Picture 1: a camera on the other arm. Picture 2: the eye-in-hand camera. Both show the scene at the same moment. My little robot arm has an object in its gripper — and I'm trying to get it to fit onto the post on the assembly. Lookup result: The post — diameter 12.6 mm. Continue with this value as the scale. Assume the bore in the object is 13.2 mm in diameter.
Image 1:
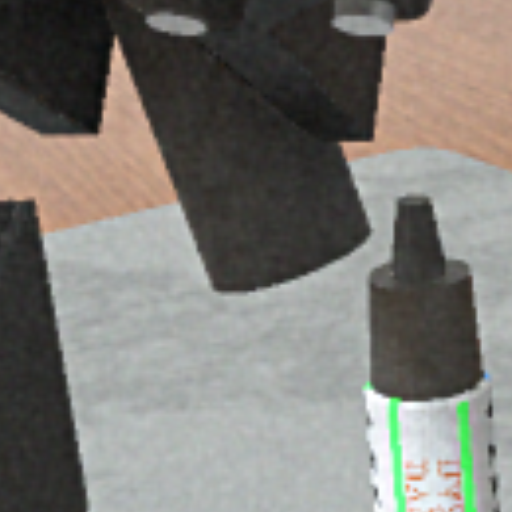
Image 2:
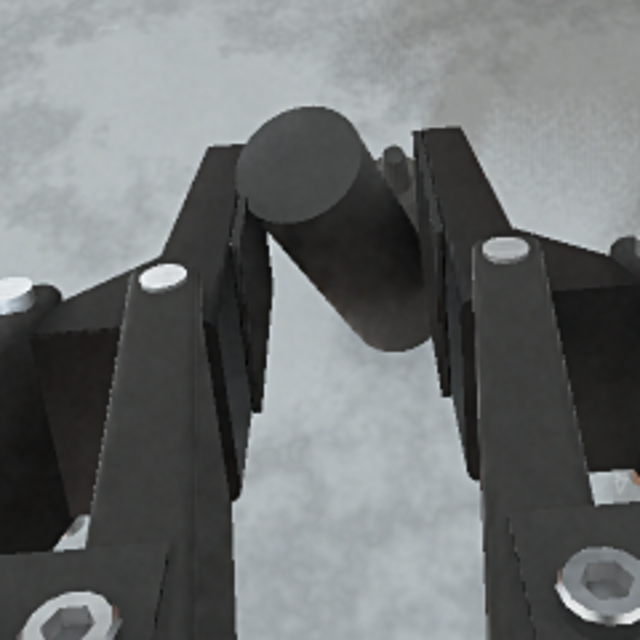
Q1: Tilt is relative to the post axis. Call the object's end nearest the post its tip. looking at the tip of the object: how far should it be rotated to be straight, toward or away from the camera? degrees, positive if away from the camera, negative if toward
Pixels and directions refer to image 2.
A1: -2°
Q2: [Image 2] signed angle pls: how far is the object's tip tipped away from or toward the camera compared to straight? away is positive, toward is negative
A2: +2°
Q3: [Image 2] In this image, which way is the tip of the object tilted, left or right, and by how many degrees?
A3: Right, 15 degrees
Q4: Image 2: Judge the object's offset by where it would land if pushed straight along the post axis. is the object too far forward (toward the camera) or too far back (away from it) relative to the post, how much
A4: too far forward, 29.7 mm
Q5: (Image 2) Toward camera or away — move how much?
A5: 29.7 mm away from the camera.
